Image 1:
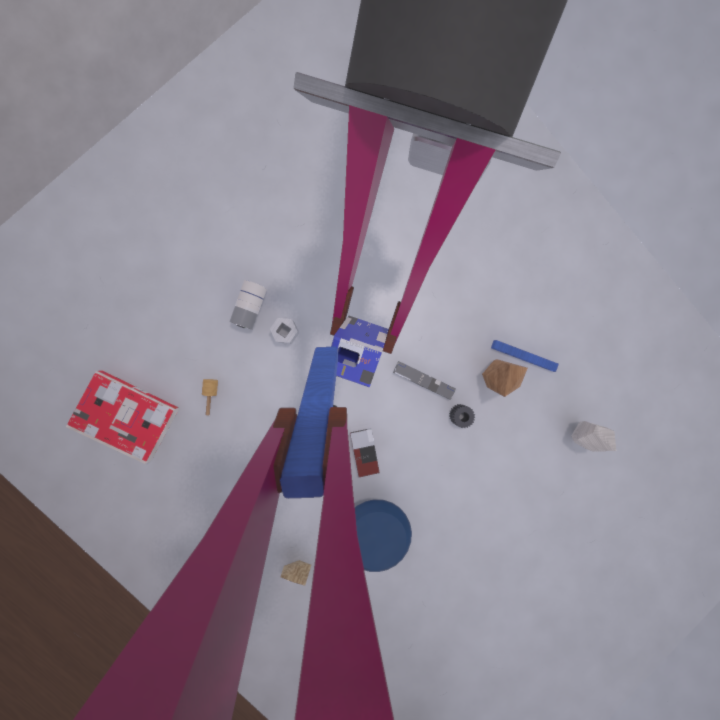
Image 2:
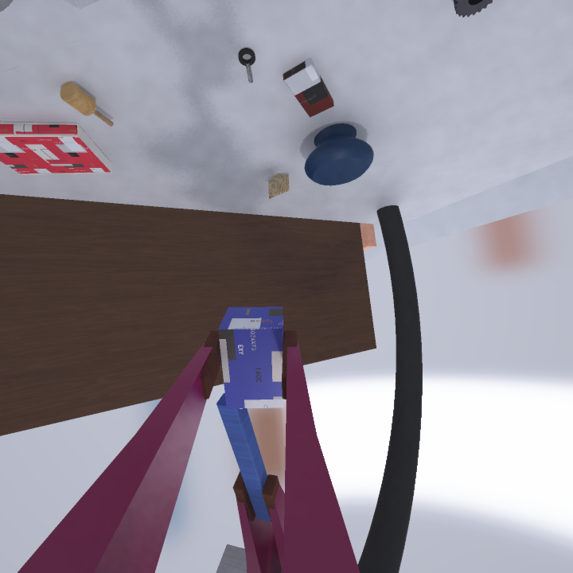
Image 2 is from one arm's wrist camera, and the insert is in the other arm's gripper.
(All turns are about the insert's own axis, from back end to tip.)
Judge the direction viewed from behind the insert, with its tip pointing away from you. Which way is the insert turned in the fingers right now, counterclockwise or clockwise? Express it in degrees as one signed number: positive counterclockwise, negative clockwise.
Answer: +1.7

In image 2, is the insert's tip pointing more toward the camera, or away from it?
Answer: Toward

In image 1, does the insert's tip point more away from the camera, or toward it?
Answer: Away
